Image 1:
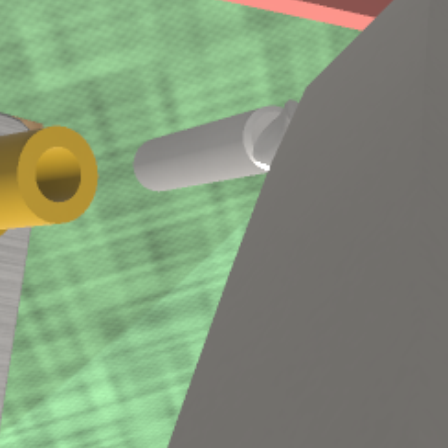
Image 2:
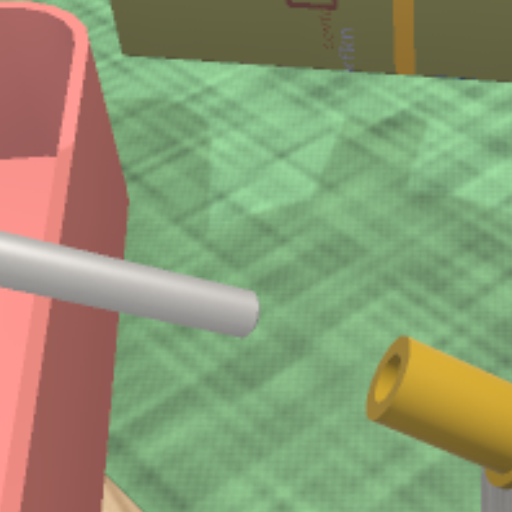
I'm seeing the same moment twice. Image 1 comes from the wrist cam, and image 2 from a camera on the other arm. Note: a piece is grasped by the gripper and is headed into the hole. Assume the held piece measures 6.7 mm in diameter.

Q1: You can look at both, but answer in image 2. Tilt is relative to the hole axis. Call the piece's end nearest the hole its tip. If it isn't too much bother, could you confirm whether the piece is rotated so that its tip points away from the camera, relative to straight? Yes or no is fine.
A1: Yes
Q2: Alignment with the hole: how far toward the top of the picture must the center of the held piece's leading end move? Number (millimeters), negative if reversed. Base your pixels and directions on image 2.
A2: -0.5
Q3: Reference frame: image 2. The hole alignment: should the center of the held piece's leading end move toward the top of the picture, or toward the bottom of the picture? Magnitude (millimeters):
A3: down, 0.5 mm
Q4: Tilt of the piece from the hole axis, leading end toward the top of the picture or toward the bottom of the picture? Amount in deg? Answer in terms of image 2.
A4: up, 10°
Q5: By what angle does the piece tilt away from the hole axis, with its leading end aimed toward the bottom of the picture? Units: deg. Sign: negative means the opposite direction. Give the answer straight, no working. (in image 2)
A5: -10
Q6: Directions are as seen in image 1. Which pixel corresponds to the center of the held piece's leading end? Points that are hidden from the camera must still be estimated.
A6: [156, 165]
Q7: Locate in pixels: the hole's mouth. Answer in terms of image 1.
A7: [58, 174]
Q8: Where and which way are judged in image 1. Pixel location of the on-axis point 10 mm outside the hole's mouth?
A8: [101, 168]
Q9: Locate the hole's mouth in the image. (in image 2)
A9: [387, 377]
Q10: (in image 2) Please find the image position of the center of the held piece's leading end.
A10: [250, 315]
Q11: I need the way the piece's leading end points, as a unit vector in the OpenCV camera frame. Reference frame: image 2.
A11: [0.79, 0.12, 0.60]
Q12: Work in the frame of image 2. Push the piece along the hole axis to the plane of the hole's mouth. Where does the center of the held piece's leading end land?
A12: [389, 375]
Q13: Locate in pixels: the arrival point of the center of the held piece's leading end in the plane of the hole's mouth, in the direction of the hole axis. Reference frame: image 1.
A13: [58, 178]
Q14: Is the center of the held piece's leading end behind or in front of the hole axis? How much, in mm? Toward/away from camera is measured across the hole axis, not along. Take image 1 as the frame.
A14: in front, 0.2 mm
